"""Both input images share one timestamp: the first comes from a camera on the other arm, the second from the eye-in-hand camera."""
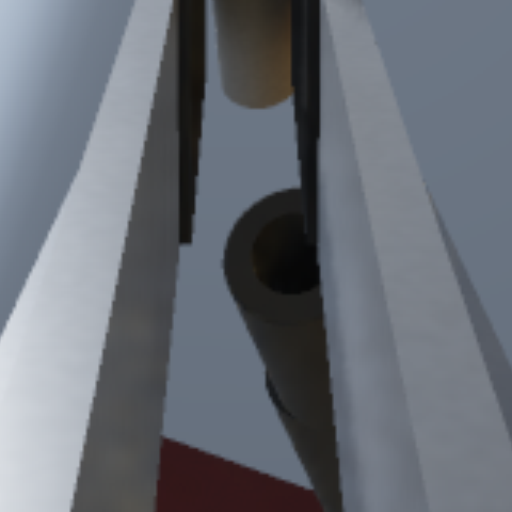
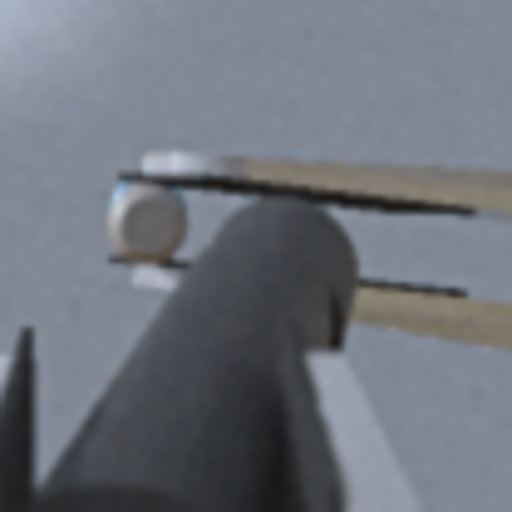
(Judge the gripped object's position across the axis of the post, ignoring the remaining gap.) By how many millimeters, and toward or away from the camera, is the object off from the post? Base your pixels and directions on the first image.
12 mm toward the camera.

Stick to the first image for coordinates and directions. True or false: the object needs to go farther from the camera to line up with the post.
True

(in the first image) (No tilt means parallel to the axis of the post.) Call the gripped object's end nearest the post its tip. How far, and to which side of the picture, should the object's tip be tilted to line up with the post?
9° to the right

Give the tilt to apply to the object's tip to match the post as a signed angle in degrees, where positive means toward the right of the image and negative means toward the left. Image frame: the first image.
+9°

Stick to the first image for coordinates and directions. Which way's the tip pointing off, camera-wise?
Toward the camera.

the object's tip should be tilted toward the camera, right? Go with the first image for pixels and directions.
no

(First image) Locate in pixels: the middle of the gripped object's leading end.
[293, 252]

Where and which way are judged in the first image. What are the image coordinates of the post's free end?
[259, 85]

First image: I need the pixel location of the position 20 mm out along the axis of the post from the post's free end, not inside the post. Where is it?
[269, 214]

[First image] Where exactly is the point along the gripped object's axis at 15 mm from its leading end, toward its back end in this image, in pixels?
[321, 323]

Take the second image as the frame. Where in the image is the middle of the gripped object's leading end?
[282, 271]

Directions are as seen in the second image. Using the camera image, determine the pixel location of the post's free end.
[148, 225]

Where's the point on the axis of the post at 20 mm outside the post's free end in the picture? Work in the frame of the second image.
[148, 232]

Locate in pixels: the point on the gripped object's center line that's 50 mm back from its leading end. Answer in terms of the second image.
[220, 411]

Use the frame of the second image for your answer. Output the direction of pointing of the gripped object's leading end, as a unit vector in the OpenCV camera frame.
[0.15, -0.12, 0.98]

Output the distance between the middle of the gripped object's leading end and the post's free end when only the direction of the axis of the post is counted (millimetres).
9 mm

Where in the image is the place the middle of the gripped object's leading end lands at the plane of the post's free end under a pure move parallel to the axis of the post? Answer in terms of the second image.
[276, 266]

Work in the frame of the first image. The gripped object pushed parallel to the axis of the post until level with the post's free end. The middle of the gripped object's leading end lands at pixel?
[289, 190]
